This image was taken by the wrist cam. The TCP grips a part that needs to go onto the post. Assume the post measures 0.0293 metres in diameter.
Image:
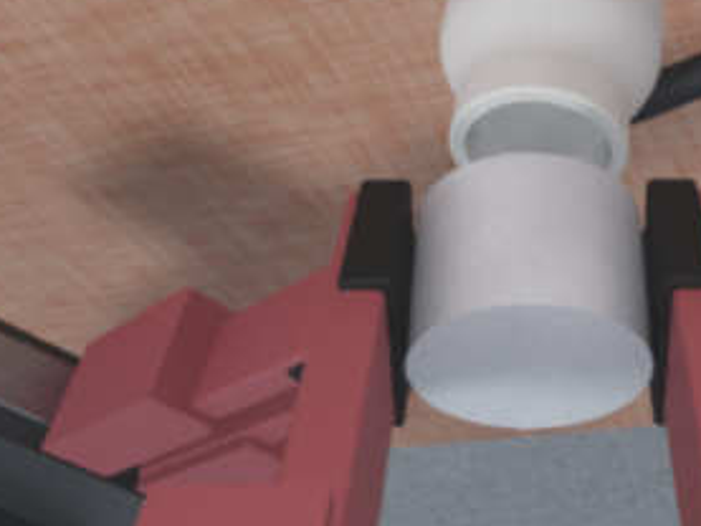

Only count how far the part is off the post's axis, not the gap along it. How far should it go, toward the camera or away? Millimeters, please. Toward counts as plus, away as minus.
+3.2 mm
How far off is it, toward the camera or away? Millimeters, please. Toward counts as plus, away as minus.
-3.2 mm
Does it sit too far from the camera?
Yes.
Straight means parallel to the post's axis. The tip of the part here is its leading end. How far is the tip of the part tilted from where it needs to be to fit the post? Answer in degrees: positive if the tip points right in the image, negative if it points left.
-6°
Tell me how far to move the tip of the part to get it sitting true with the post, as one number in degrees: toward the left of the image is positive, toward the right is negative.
-6°
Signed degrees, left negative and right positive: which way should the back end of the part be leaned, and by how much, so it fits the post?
-6°
